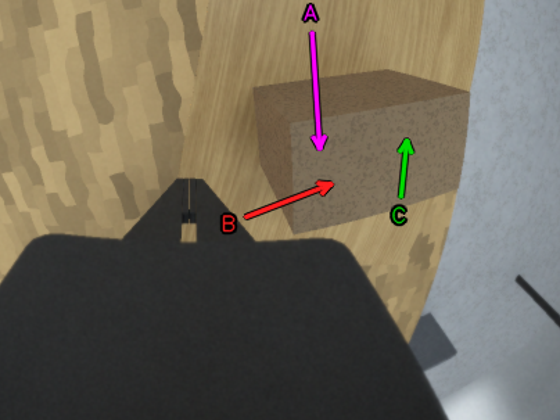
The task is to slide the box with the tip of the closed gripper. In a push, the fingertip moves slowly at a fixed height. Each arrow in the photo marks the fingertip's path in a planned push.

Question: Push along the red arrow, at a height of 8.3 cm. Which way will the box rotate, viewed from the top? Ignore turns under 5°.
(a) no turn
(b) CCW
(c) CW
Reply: a
